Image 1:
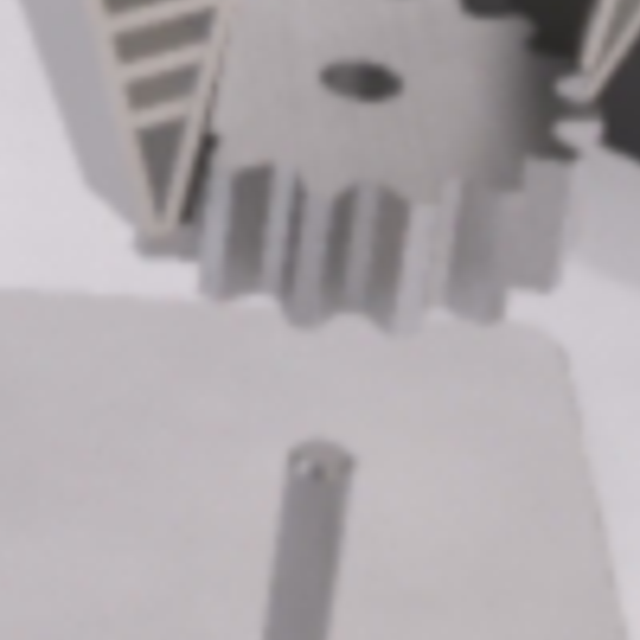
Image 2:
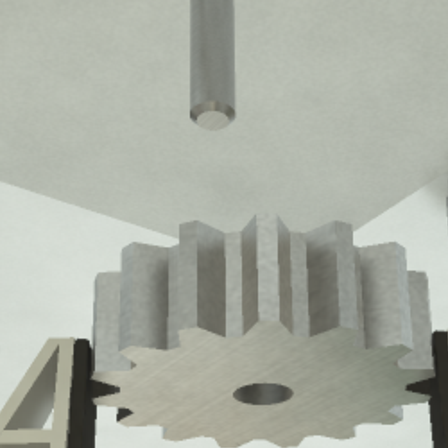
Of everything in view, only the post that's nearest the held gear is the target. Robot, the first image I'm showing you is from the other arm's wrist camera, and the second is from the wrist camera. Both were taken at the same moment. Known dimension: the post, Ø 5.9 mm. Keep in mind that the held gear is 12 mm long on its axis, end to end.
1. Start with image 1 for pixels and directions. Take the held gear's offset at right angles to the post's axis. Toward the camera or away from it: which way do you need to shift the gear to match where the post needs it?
Away
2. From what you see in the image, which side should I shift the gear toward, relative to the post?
The right
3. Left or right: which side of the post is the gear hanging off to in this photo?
left
